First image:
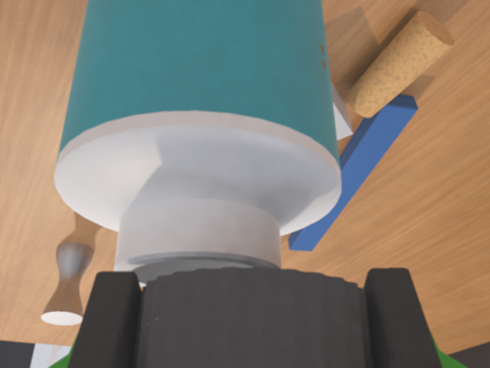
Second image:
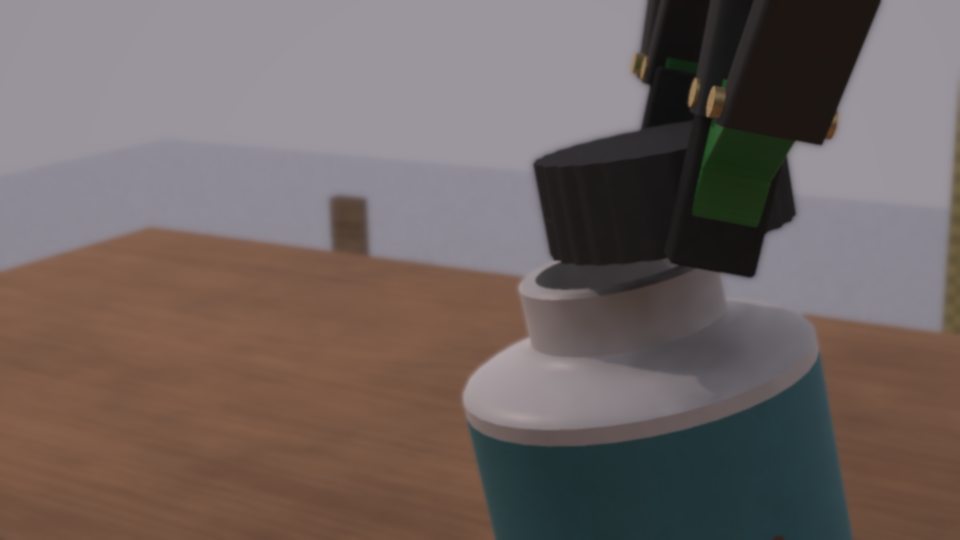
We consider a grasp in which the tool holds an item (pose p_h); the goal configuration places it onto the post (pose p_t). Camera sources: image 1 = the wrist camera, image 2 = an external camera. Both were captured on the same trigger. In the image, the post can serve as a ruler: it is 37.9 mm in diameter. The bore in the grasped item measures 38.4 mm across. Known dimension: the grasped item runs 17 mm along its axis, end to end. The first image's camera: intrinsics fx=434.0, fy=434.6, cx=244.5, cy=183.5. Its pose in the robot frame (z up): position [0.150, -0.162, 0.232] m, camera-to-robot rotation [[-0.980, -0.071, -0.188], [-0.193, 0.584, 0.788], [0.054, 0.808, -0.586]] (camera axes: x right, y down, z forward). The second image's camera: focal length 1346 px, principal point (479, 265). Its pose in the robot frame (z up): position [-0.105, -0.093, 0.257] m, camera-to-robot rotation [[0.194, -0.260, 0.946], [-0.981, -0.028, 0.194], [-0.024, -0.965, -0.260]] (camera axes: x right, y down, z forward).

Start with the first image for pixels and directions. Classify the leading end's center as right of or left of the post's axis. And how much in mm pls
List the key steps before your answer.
Leading end at (253, 296), post at (199, 277)
Gap along the axis ≈ 6.1 mm
Pushed straight on, it lands at (253, 266)
Its miss has a component of 53.7 px right
Scale that way ≈ 4.58 px/mm
Offset = 53.7 / 4.58 = 11.7 mm
So: 11.7 mm right

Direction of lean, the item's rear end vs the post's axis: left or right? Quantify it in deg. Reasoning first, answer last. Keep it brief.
Leading end at (253, 296)
10 mm back along its center line: (252, 348)
If it were straight, that would be at (254, 349)
The difference has a component of 1.8 px left
At about 5.2 px/mm, that's 1.8 / 5.2 = 0.3 mm
Its rear end leans asin(0.3 / 10) = 2° that way, so its leading end points right
So: 2° left

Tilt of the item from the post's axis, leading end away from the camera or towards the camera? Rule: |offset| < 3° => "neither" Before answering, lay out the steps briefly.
Leading end at (253, 296)
10 mm back along its center line: (252, 348)
If it were straight, that would be at (254, 349)
The difference has a component of 0.1 px towards the camera
At about 0.5 px/mm, that's 0.1 / 0.5 = 0.2 mm
Its rear end leans asin(0.2 / 10) = 1° that way, so its leading end points away from the camera
So: neither

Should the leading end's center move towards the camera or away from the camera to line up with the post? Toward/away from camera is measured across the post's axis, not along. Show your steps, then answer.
The first image: leading end at (253, 296), post at (199, 277)
The second image: leading end at (671, 233), post at (615, 263)
Let g be the gap along the axis, d the offset away from the first image's camera, and s the offset to the right in the first image
s ≈ 11.7 mm
In the first image it looks 3.5 mm out along the axis: 0.98 g + 0.22 d - 0.01 s = 3.5
In the second image it looks 10.8 mm across the axis (right is positive): -1.0 d + 0.01 s = 10.8
Solving: g = 6.1 mm, d = -10.7 mm
So: away

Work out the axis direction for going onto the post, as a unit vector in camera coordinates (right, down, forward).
[-0.01, -0.91, 0.42]

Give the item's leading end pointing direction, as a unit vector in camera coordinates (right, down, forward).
[0.03, -0.90, 0.44]

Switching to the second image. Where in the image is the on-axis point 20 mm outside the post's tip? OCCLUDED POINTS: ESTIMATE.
(594, 161)

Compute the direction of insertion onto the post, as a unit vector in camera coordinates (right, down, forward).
[0.22, 0.95, 0.21]

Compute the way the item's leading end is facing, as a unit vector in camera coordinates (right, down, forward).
[0.19, 0.96, 0.18]

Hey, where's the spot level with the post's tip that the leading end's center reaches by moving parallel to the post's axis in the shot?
(677, 266)
